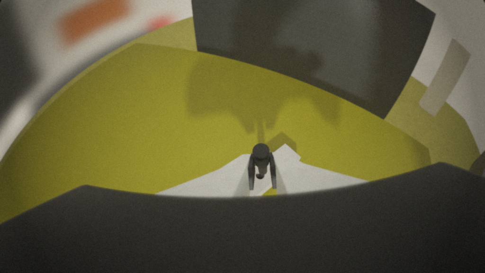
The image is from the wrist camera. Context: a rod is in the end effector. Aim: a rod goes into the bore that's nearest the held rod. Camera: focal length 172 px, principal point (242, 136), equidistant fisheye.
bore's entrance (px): (260, 175)
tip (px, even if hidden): (262, 171)
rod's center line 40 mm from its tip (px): (261, 153)
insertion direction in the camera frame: [-0.01, 0.63, 0.77]
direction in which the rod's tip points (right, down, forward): [0.14, 0.49, 0.86]
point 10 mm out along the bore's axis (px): (261, 170)
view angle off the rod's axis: 18°
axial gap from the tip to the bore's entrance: 5.2 mm
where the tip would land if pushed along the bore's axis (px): (262, 173)
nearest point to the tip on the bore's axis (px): (260, 172)
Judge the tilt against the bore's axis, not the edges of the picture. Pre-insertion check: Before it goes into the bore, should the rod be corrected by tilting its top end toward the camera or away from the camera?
Its top end should be tilted 12° away from the camera.
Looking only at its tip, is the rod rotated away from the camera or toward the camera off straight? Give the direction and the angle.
Away from the camera, 12°
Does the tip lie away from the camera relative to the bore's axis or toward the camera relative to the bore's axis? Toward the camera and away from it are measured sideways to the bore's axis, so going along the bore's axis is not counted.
away
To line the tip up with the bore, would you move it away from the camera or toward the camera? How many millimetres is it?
toward, 2.3 mm
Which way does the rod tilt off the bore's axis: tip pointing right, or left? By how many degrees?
right, 6°
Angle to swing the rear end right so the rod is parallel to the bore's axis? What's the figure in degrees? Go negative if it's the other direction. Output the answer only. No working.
+6
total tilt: 13°
